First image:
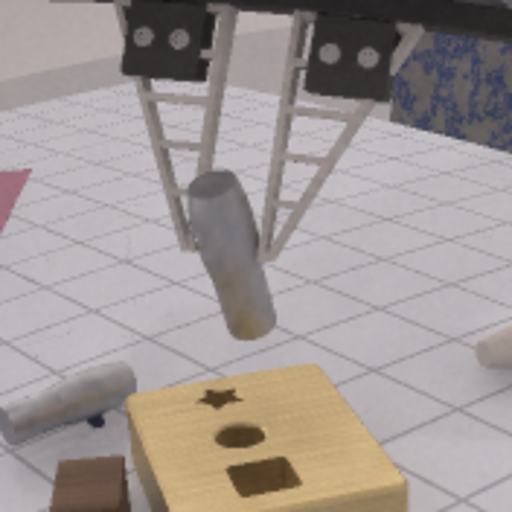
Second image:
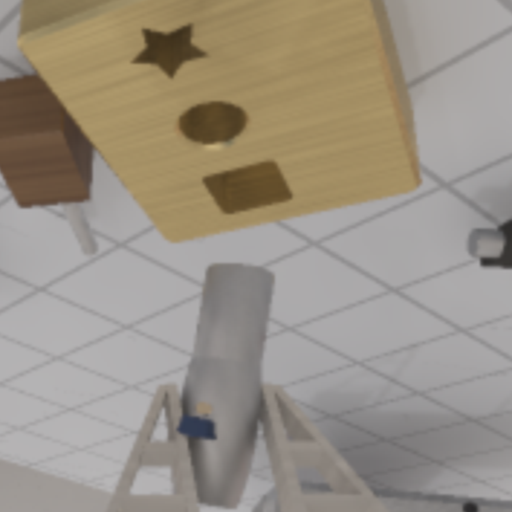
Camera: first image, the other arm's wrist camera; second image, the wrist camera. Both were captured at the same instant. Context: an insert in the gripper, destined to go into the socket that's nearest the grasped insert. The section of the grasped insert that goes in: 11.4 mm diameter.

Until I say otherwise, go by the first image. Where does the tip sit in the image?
(252, 325)
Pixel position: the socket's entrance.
(240, 434)
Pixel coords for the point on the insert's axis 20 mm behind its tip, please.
(232, 257)
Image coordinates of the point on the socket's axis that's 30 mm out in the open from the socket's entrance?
(233, 320)
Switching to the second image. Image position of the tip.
(240, 270)
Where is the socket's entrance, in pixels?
(212, 126)
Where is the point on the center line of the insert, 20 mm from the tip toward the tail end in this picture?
(222, 386)
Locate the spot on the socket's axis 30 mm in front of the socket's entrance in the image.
(213, 269)
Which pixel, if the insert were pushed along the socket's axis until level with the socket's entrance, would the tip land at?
(237, 130)
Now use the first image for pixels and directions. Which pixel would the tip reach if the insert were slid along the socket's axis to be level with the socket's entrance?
(258, 437)
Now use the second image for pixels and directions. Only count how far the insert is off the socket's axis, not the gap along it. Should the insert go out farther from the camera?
No
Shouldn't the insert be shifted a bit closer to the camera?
Yes
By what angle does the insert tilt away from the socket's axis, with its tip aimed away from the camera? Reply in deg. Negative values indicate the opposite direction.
-18
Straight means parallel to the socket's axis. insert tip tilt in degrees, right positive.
9
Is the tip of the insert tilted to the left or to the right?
The tip is tilted to the right.
